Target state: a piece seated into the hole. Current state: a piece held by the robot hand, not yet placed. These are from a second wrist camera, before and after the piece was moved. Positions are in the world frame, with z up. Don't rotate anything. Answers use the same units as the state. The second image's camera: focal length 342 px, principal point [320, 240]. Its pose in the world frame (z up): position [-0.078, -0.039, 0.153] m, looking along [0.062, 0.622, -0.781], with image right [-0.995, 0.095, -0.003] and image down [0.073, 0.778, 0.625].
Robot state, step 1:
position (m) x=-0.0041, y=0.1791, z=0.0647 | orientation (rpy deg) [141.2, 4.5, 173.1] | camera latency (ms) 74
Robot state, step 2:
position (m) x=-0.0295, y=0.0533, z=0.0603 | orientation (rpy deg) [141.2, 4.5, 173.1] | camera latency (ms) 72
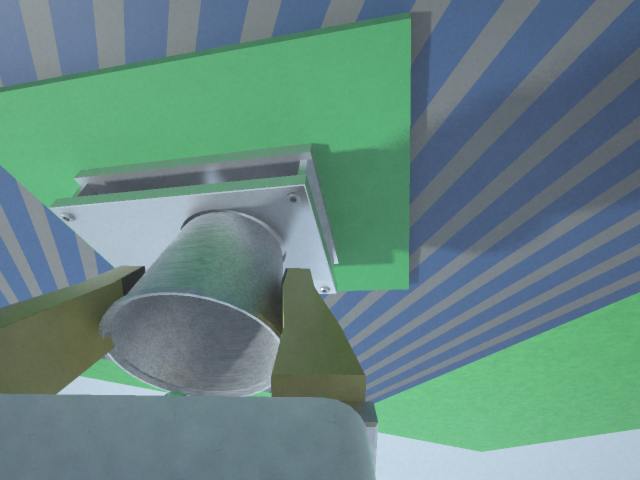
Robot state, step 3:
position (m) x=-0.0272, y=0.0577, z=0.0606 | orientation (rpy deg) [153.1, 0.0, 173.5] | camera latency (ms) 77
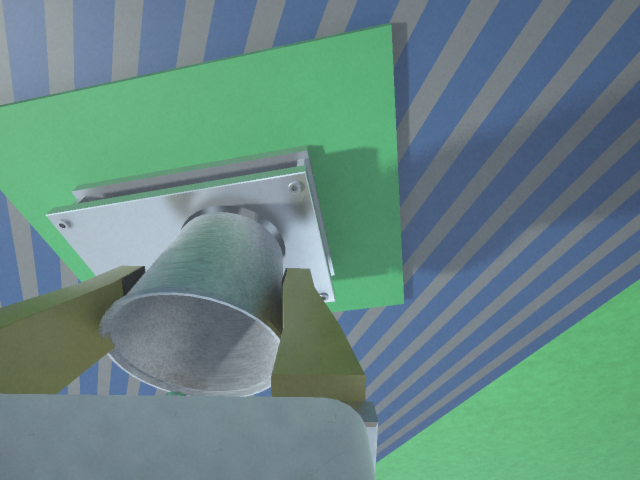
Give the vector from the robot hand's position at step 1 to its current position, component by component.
x=-0.0231, y=-0.1214, z=-0.0041
